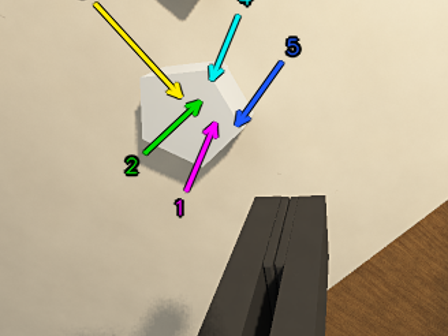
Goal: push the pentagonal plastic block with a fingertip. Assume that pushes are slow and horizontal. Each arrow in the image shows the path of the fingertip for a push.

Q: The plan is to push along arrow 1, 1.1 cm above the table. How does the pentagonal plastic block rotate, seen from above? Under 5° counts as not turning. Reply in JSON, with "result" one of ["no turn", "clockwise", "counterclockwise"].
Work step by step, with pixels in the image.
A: The push goes from [186, 190] to [214, 124].
In the image, it goes mostly up.
The center of mass is at [196, 110]. Projected to the push's height, it's at [199, 107].
The push's line passes right of the center of mass.
Pushing up, right of the center of mass, turns it counterclockwise.
Answer: {"result": "counterclockwise"}
